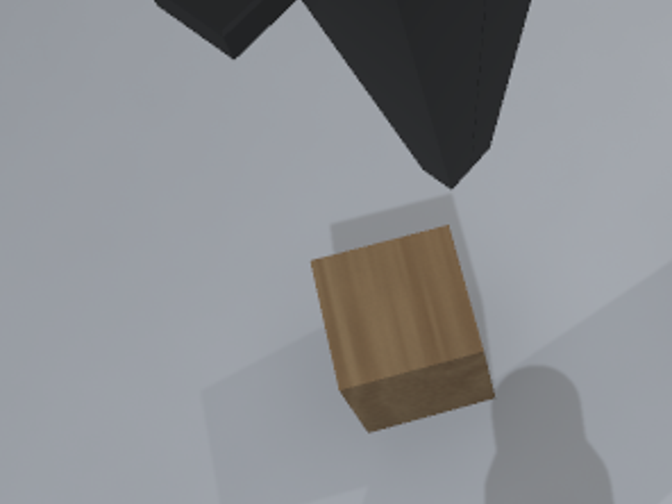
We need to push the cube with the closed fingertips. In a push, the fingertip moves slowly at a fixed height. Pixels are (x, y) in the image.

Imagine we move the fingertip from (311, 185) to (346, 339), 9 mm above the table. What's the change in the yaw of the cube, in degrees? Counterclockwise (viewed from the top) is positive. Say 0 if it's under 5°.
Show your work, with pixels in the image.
In the image, it goes mostly down.
The center of mass is at (407, 332). Projected to the push's height, it's at (413, 347).
The push's line passes left of the center of mass.
Pushing down, left of the center of mass, turns it counterclockwise.
Answer: 34
